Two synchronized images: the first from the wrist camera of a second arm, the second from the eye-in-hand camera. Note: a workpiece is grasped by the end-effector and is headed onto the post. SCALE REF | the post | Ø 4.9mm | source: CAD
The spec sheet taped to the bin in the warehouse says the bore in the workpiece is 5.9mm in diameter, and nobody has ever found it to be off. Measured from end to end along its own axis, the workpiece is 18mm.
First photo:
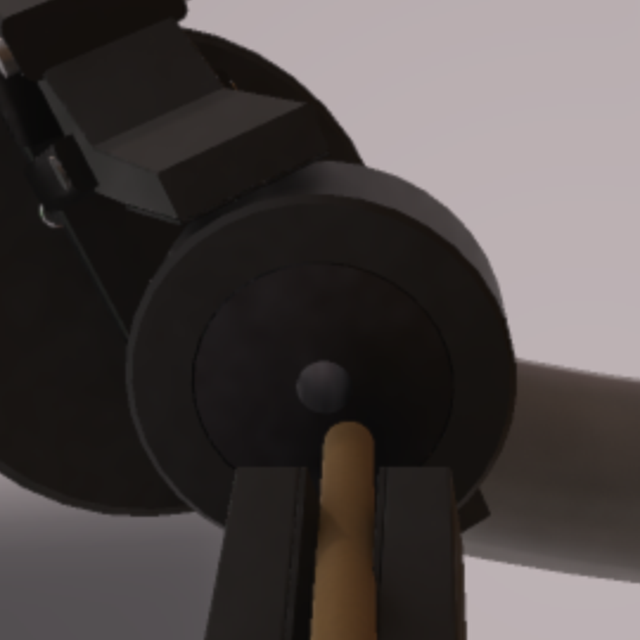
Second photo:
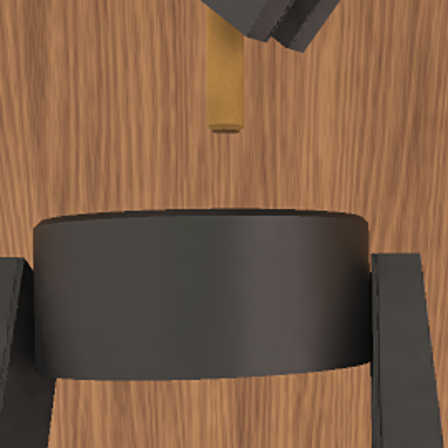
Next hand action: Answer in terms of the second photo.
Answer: Shift the workpiece 3 mm to the right and 2 mm away from the viewer. Then push it straight on.
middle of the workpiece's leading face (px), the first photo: (324, 387)
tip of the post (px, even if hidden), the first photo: (348, 441)
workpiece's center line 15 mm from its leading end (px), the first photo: (331, 344)
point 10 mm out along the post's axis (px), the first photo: (349, 406)
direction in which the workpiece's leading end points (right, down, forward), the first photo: [0.12, 0.38, -0.92]
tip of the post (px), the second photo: (225, 131)
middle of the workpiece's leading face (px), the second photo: (205, 221)
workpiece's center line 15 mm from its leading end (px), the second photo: (207, 338)
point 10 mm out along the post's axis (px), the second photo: (225, 208)
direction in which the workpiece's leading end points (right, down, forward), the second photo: [-0.03, -1.00, 0.03]
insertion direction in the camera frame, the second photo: [-0.01, -1.00, 0.05]
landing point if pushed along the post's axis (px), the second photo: (204, 129)
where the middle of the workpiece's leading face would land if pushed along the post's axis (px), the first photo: (321, 428)
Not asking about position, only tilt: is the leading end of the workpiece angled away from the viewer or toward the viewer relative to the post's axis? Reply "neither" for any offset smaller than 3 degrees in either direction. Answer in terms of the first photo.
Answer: neither
